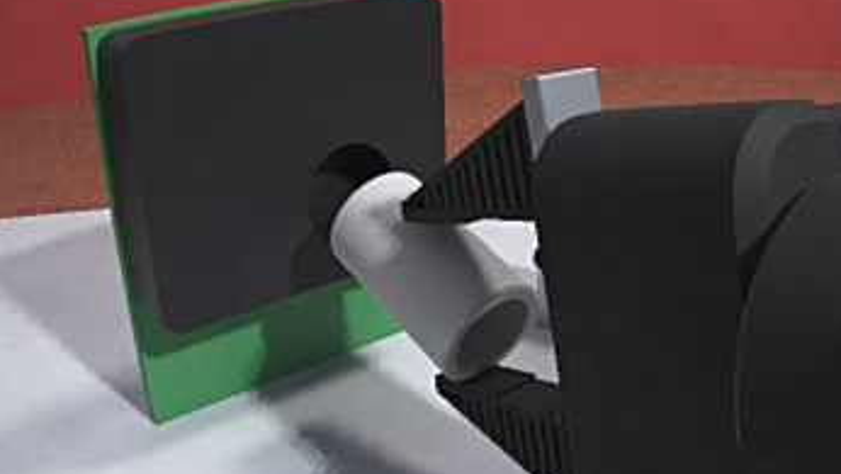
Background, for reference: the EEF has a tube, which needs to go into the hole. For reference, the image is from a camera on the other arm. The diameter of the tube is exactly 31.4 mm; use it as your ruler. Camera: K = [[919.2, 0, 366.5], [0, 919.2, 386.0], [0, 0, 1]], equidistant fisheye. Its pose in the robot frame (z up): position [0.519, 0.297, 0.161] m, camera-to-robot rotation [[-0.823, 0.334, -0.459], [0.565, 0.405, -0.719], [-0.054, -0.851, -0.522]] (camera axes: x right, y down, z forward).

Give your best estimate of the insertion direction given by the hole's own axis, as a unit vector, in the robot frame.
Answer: [0.00, -1.00, 0.00]

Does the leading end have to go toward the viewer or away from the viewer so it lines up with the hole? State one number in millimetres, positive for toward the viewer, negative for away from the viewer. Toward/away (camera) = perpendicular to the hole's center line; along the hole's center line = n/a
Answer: -6

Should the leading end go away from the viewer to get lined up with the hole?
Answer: Yes

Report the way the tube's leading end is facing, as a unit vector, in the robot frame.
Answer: [0.01, -0.94, 0.34]

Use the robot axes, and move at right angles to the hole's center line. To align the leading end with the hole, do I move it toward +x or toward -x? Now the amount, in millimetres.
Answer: 7 mm -x

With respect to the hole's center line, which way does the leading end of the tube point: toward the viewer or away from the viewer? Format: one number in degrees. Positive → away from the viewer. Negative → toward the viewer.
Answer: -12

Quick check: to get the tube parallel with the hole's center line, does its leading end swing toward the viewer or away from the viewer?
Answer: Away

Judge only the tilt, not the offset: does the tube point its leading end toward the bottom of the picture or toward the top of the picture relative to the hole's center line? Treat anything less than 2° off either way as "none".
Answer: Up

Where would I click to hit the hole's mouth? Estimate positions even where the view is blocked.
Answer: [351, 193]

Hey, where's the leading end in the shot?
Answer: [378, 219]

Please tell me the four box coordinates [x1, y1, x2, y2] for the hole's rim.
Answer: [306, 143, 393, 242]

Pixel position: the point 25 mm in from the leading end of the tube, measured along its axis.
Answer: [431, 273]

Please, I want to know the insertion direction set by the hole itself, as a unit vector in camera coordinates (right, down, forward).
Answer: [-0.56, -0.40, 0.72]

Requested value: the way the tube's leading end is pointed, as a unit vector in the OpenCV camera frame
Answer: [-0.56, -0.67, 0.50]

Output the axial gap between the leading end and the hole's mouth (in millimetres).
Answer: 24

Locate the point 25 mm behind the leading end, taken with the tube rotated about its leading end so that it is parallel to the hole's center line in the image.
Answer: [433, 245]

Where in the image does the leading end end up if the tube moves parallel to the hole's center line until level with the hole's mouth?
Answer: [331, 198]
